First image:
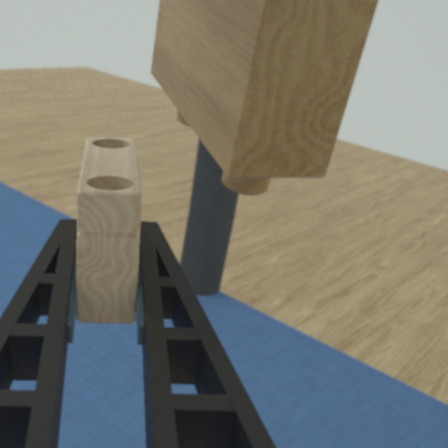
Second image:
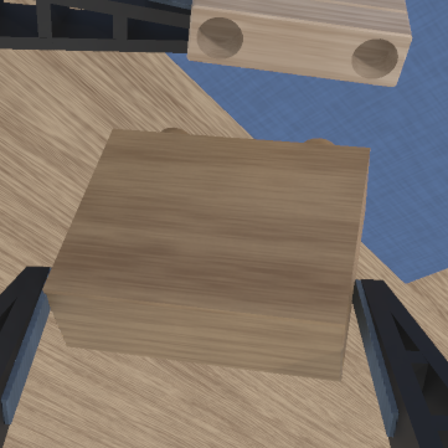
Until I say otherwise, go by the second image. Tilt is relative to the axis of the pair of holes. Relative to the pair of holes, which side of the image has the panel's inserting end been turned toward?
Right
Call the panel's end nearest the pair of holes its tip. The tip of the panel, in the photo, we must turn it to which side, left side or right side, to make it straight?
left
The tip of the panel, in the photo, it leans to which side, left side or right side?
right
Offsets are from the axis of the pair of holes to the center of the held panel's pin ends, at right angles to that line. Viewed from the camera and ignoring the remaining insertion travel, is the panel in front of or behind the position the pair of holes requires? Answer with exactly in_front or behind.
behind
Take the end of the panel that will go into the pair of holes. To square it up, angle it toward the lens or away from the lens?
Away from the lens
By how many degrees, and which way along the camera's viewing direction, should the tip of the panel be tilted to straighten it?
2.0° away from the camera
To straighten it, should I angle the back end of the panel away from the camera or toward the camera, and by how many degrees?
Toward the camera, 2.0 degrees
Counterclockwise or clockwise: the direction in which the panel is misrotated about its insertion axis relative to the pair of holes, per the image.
counterclockwise
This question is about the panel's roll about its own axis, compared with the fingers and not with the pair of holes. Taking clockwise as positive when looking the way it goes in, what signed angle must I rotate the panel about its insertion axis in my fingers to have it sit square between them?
7.4°
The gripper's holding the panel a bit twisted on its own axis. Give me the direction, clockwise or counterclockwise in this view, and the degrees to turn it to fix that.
Clockwise, 7.4°
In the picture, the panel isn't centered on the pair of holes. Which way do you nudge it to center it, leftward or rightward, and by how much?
Rightward, 11 mm
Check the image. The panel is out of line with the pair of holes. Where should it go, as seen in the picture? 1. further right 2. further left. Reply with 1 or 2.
1
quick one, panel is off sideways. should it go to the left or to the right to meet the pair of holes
to the right
